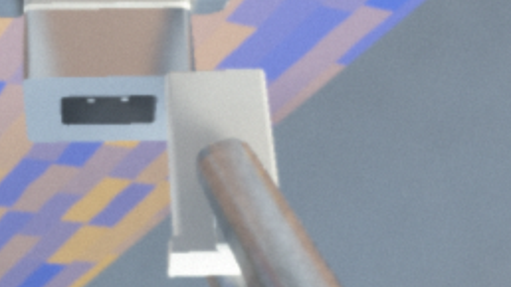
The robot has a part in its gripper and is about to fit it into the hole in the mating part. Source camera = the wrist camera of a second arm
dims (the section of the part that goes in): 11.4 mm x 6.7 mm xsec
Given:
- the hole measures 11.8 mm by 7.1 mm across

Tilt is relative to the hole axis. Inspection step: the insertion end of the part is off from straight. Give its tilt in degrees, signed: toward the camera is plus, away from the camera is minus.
3°
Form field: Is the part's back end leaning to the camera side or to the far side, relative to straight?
The back end leans 3° to the far side.
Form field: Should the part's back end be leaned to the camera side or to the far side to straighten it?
The back end should be leaned 3° to the camera side.
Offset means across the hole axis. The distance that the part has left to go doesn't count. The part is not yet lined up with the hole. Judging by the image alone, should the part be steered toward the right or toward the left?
Toward the left
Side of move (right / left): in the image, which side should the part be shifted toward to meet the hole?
Left
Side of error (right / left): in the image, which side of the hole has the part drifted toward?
Right
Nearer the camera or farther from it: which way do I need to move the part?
Farther from it.
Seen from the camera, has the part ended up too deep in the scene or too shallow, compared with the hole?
Too shallow
